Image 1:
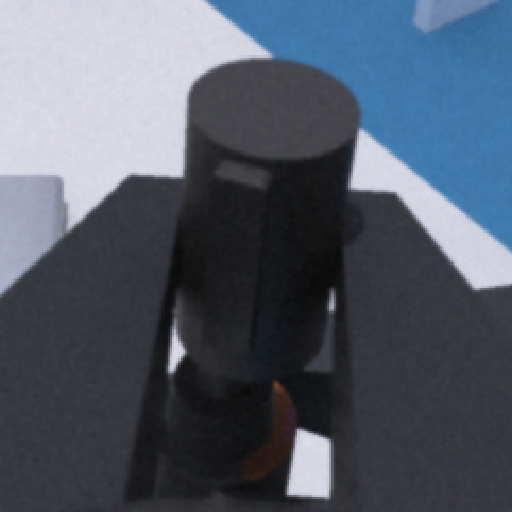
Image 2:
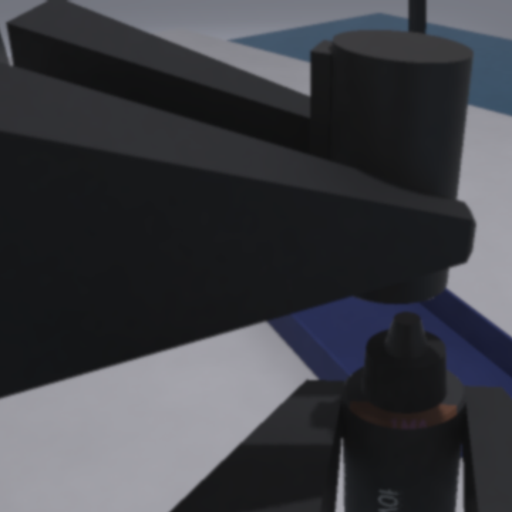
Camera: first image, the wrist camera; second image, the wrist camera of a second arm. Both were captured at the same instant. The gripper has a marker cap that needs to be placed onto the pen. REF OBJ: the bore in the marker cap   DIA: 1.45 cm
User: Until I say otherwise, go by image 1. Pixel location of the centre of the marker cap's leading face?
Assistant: [250, 327]
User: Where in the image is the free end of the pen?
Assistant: [226, 350]
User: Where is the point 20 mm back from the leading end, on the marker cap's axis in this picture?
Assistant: [265, 187]
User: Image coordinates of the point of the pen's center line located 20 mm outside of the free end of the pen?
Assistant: [239, 226]
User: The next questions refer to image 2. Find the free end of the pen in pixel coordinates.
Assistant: [407, 318]
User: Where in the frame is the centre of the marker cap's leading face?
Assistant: [388, 277]
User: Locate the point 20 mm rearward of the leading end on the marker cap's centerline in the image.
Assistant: [397, 131]
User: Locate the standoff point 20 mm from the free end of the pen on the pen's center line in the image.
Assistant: [412, 185]
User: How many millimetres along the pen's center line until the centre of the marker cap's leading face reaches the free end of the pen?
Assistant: 7.8 mm
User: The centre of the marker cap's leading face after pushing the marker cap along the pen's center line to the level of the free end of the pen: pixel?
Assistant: [387, 326]
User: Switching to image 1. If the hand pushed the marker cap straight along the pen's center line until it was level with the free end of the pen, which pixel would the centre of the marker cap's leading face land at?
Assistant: [245, 372]
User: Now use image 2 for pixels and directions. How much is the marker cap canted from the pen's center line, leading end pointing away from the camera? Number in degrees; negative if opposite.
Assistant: 0
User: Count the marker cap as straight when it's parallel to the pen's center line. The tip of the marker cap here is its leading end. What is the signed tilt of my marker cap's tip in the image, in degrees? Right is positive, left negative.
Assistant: -2°
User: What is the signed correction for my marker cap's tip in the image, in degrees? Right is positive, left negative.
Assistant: 2°
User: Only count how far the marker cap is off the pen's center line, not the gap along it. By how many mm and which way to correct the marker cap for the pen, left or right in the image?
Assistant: 2.9 mm right
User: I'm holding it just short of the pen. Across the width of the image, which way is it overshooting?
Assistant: To the left.
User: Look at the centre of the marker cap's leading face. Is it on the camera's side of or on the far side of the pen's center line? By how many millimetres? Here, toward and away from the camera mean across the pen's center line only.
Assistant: 2.6 mm to the camera's side
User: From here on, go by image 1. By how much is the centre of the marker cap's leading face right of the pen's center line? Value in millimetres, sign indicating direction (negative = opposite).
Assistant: 2.4
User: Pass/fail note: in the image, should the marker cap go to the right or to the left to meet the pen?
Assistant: To the left
